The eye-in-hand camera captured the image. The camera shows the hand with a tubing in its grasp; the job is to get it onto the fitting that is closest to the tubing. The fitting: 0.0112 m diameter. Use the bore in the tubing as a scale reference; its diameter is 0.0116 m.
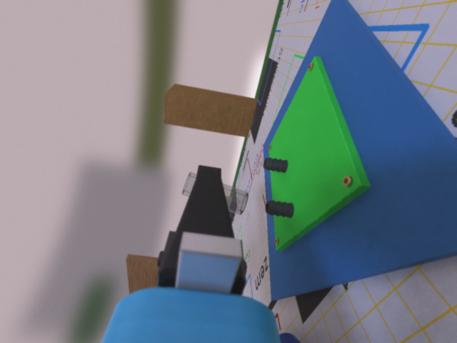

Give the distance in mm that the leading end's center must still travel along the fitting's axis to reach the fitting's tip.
17.0 mm
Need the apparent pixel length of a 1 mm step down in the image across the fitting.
1.4
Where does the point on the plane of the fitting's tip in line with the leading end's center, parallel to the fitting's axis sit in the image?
[267, 206]
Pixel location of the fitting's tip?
[267, 207]
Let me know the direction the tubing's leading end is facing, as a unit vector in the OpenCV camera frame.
[0.94, 0.34, 0.03]
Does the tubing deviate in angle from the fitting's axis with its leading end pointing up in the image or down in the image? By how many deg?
11 deg down
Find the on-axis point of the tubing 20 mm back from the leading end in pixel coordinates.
[217, 194]
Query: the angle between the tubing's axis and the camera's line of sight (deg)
80
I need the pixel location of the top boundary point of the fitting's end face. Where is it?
[267, 201]
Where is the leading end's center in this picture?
[244, 203]
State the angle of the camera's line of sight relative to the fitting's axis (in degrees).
72
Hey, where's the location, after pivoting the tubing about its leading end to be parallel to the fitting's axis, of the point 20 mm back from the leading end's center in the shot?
[216, 199]
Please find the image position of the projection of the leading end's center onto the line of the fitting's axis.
[244, 203]
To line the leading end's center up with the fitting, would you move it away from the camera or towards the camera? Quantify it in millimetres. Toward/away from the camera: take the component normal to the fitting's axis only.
Hard to tell from this view: somewhere between 7.0 mm towards and 3.0 mm away. A closer look or another angle would help.
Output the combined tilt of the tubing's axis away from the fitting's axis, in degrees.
11
